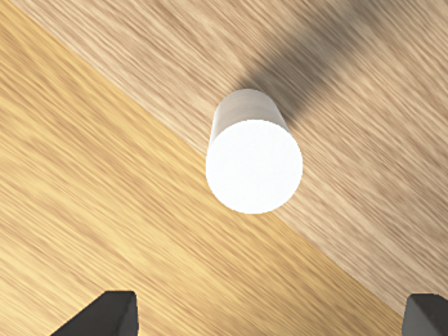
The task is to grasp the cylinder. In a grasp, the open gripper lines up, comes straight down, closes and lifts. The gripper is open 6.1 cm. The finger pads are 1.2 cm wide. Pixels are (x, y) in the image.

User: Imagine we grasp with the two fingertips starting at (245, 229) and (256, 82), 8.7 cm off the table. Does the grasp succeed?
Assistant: Yes.
